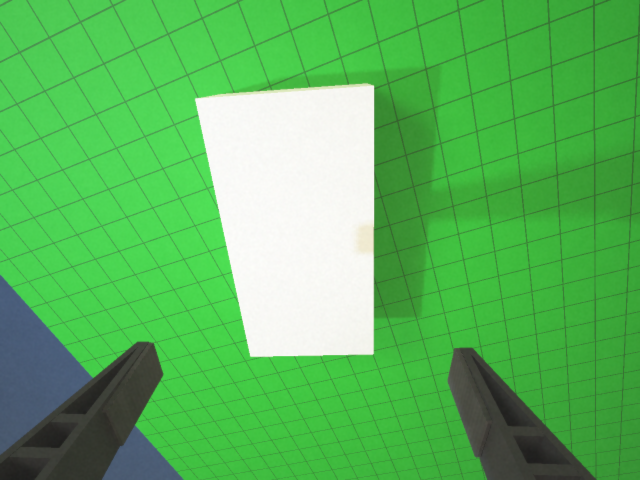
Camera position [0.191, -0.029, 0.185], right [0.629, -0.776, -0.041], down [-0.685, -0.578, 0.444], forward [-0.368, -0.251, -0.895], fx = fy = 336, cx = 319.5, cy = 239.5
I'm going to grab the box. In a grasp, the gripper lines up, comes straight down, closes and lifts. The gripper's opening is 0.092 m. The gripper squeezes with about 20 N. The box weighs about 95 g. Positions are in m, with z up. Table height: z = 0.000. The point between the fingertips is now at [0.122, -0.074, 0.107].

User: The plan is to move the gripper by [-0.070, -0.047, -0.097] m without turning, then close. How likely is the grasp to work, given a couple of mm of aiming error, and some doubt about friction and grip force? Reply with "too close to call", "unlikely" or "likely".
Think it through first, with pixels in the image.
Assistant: Open fingertips: [240, 340] and [374, 342]
Their height above the table: 0.010 m
Way in: clear.
Between the pads: nothing. They close 0.004 m to the side of it.
Answer: unlikely

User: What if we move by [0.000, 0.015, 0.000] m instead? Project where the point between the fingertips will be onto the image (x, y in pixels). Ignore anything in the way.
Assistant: [262, 337]

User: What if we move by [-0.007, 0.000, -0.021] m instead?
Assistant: [295, 328]

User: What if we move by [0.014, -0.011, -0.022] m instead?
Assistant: [354, 309]

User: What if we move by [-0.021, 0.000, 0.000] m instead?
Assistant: [265, 394]
